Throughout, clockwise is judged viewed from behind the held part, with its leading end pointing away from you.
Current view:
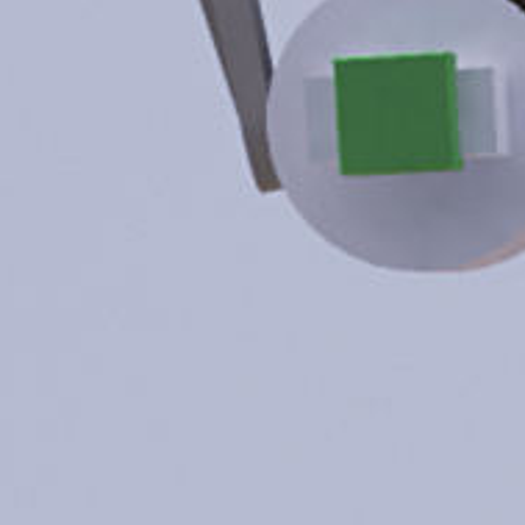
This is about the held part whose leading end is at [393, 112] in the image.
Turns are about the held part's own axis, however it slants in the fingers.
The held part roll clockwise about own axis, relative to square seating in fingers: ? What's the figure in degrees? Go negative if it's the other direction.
-9
